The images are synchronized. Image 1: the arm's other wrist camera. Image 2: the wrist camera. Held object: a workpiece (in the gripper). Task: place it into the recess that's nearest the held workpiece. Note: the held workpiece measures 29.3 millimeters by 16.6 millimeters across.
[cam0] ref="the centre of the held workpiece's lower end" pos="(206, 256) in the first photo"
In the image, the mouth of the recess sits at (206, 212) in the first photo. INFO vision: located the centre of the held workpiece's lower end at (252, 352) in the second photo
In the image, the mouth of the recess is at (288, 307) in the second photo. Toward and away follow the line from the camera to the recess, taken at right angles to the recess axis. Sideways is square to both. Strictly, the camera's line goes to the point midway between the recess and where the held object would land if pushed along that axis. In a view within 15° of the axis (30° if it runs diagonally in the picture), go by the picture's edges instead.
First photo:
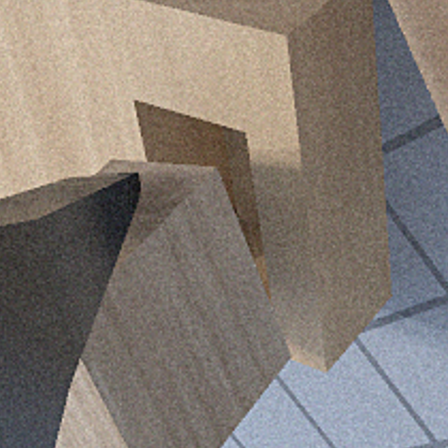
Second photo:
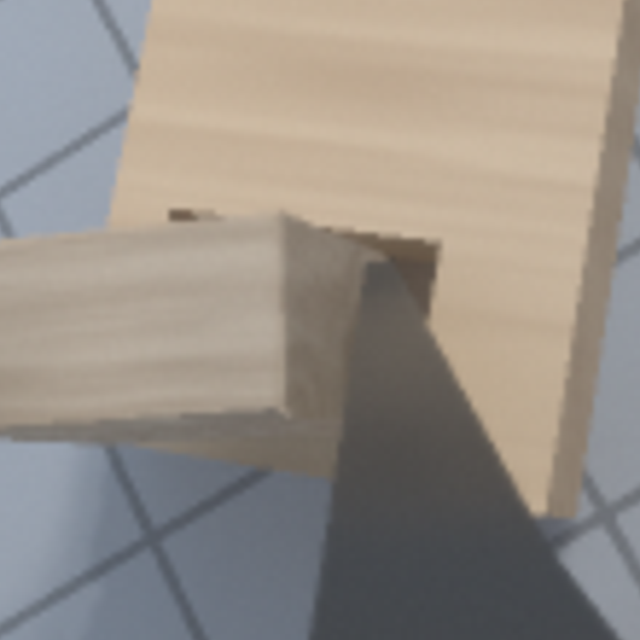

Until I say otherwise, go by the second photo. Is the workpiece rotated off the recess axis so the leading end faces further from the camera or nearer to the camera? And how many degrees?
1° nearer
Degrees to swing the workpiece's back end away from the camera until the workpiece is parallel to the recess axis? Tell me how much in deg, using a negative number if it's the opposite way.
-1
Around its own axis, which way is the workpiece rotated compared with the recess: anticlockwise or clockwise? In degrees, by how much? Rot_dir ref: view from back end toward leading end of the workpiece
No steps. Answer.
12° anticlockwise
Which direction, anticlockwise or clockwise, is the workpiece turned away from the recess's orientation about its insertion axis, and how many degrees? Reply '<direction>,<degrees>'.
anticlockwise,12
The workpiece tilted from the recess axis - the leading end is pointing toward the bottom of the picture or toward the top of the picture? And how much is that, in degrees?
3° up
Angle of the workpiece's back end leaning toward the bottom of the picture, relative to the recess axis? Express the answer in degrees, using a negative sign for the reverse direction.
3
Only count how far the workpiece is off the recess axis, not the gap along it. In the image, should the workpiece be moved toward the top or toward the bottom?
Top
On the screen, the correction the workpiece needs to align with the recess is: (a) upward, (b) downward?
(a) upward
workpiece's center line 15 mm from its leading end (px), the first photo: (136, 334)
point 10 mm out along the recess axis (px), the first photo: (159, 256)
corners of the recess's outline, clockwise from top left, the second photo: (170, 208), (441, 242), (413, 413), (139, 370)
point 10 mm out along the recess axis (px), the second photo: (253, 293)
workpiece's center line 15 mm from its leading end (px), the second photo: (185, 339)
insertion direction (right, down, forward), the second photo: [0.24, 0.19, 0.95]
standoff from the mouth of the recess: 7 mm
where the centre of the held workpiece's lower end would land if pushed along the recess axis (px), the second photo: (278, 361)
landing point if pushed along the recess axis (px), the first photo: (240, 224)
